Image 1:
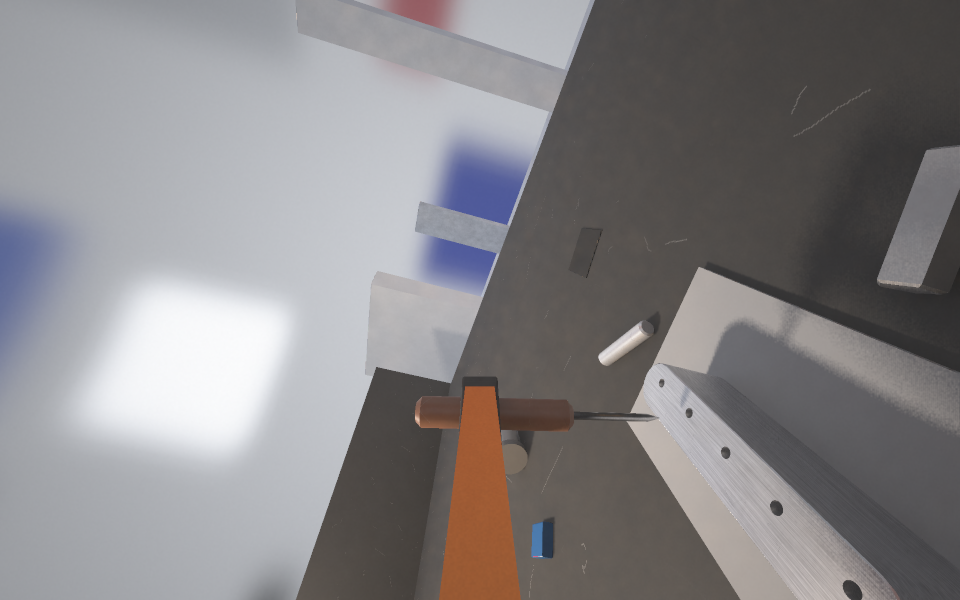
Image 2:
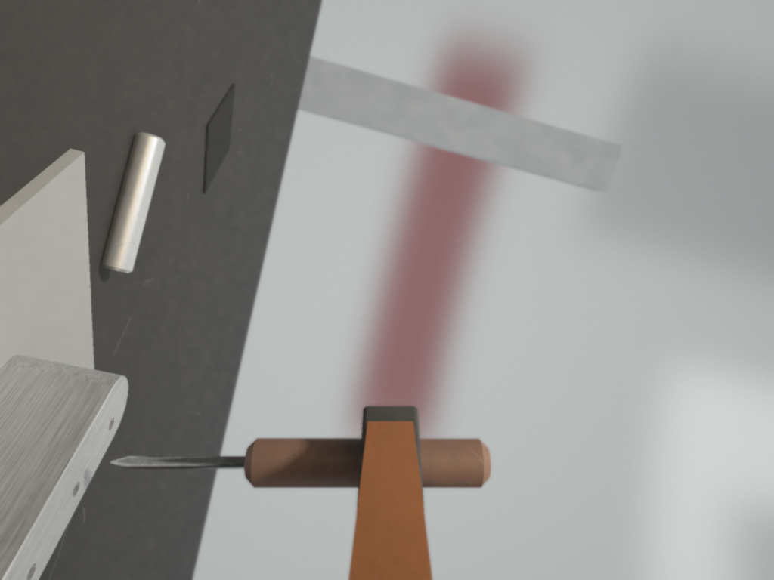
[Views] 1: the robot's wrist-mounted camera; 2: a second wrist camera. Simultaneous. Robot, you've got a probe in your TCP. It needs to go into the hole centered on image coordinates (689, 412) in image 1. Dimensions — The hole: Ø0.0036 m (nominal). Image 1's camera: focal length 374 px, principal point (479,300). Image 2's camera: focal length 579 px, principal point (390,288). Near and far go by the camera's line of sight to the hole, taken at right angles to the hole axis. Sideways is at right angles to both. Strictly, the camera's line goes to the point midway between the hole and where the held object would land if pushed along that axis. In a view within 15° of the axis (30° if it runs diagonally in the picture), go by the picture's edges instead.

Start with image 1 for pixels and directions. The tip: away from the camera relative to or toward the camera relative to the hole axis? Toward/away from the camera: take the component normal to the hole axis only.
away

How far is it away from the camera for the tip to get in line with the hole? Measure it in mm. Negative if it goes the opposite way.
-7

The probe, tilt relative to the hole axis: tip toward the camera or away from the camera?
toward

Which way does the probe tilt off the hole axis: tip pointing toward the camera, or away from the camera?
toward

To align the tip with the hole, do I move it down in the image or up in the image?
up

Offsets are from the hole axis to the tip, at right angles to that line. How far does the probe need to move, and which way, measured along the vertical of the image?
4 mm toward the top

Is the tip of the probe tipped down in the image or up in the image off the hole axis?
up

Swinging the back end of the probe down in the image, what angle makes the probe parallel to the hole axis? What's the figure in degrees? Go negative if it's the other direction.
-11
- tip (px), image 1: (659,417)
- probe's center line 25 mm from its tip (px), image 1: (590,416)
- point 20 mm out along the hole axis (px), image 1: (637,401)
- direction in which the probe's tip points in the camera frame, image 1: [1.00, 0.02, -0.01]
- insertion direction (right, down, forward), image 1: [0.96, 0.24, 0.11]
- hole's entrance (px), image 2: (76,489)
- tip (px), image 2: (110,462)
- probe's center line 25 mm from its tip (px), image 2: (217,462)
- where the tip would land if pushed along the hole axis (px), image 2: (83,457)
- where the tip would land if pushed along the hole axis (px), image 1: (674,421)
